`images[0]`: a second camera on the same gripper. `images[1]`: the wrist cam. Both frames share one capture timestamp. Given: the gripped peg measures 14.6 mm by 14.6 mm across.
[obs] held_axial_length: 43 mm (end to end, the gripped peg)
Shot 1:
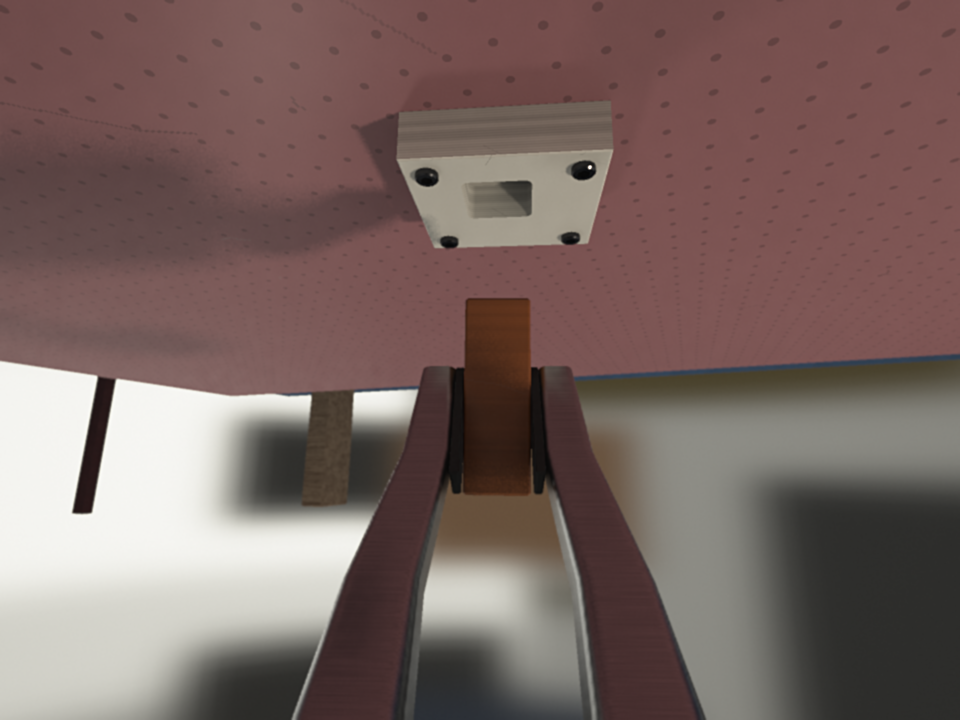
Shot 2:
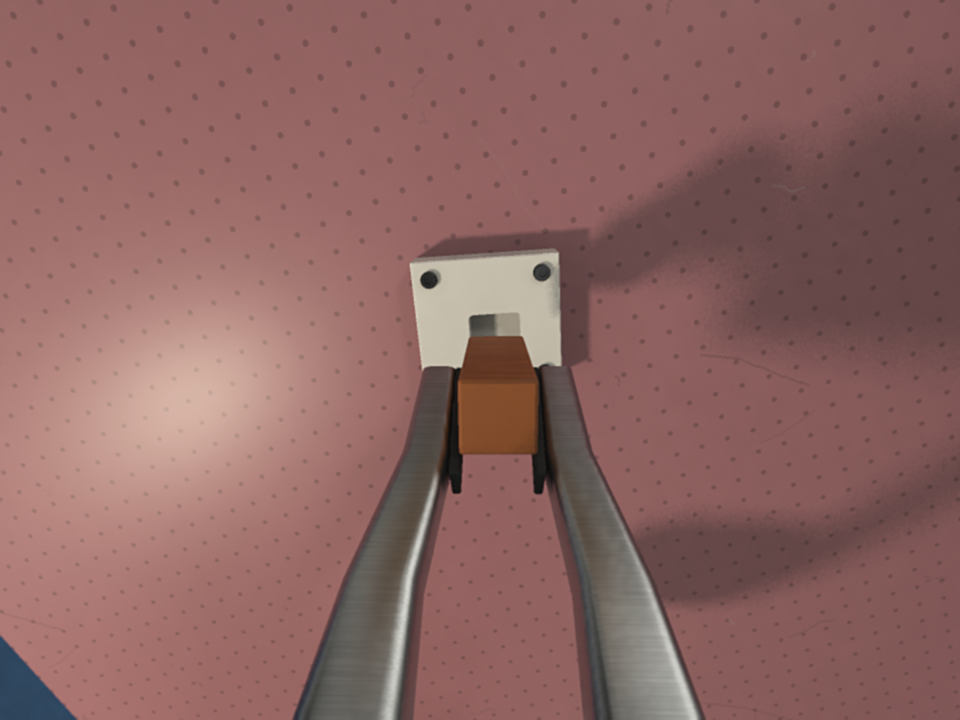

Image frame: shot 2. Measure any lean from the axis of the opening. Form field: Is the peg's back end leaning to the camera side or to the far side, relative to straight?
The back end leans 6° to the camera side.
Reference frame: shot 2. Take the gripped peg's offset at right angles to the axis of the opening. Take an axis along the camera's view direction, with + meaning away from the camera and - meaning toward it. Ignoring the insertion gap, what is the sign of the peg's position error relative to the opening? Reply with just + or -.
-
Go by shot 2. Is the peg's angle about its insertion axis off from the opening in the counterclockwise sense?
No.
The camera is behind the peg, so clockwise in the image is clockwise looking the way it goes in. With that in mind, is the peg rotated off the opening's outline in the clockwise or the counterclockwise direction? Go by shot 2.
It's rotated off in the clockwise direction.
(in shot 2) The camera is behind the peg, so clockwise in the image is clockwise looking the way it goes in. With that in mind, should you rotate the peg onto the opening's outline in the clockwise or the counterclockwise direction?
Rotate it in the counterclockwise direction.
